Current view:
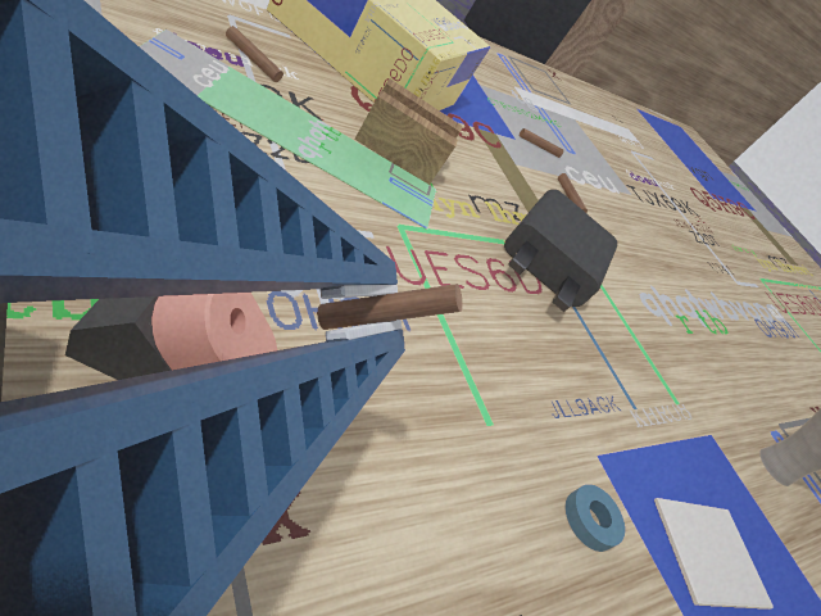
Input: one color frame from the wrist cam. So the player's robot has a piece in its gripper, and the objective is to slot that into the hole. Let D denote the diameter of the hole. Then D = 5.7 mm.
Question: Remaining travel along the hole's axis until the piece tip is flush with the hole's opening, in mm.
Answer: 19 mm
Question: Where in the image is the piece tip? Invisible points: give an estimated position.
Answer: (323, 316)
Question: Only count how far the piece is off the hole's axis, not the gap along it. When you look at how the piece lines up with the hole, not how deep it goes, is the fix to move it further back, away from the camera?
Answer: No
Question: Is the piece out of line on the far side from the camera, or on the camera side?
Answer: On the far side from the camera, 1 mm.
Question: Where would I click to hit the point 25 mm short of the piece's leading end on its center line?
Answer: (441, 300)
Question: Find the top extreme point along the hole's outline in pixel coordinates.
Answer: (236, 307)
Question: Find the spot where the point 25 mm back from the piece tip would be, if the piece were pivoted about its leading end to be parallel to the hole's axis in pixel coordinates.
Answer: (442, 303)
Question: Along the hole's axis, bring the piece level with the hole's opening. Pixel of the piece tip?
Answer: (242, 326)
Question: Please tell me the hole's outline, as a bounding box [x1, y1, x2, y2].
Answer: [229, 307, 245, 334]
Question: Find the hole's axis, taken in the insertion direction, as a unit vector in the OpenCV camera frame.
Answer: [-0.95, 0.11, 0.31]
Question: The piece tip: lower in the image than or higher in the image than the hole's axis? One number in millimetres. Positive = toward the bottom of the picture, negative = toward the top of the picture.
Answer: 1
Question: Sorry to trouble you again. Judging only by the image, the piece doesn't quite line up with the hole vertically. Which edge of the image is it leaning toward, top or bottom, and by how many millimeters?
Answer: Bottom, 1 mm
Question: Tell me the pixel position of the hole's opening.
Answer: (238, 321)
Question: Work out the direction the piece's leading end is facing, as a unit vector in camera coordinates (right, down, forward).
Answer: [-0.94, 0.13, 0.31]
